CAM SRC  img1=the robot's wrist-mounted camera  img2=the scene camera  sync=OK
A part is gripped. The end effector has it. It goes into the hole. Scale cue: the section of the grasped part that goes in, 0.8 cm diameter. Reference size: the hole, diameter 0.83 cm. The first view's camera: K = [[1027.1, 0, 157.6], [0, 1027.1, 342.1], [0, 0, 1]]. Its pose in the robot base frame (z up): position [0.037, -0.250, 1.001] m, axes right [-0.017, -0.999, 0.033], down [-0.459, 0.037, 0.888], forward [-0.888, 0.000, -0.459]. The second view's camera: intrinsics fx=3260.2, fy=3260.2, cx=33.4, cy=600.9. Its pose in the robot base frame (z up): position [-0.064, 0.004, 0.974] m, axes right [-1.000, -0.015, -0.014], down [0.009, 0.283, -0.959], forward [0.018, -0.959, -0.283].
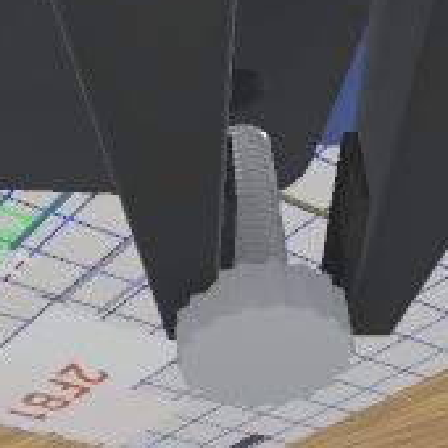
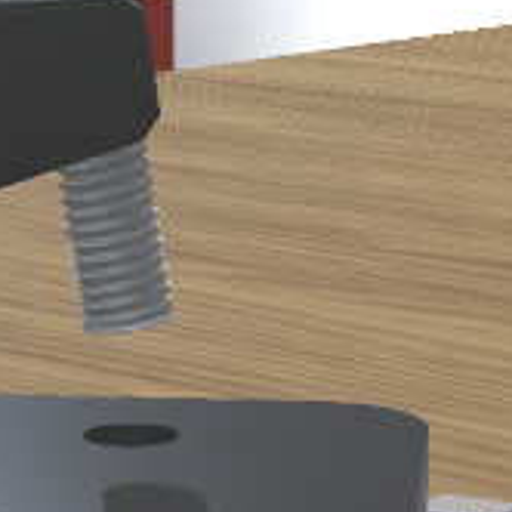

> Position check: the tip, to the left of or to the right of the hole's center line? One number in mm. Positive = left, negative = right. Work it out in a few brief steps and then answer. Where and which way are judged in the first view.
Tip at [239, 146], hole at [235, 89]
Gap along the axis ≈ 9.4 mm
Pushed straight in, it lands at [234, 89]
Its miss has a component of 0.3 px left
Scale that way ≈ 7.64 px/mm
Offset = 0.3 / 7.64 = 0.0 mm
Answer: 0.0
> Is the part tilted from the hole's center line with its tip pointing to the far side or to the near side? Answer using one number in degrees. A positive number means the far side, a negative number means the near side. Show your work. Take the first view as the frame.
If it were straight, the part would be seen about 52° from end-on
It's seen about 43° from end-on
Its back end leans 52 - 43 = 9° to the near side, so its tip points to the far side
Answer: +9
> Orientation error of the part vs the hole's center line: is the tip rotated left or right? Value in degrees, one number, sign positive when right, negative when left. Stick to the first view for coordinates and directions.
-1
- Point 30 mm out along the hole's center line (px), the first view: [252, 286]
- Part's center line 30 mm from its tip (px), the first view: [262, 335]
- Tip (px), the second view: [128, 323]
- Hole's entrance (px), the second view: [130, 434]
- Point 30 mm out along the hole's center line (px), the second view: [128, 73]
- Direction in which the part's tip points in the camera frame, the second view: [0.17, 0.95, 0.27]
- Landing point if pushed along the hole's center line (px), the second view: [129, 435]
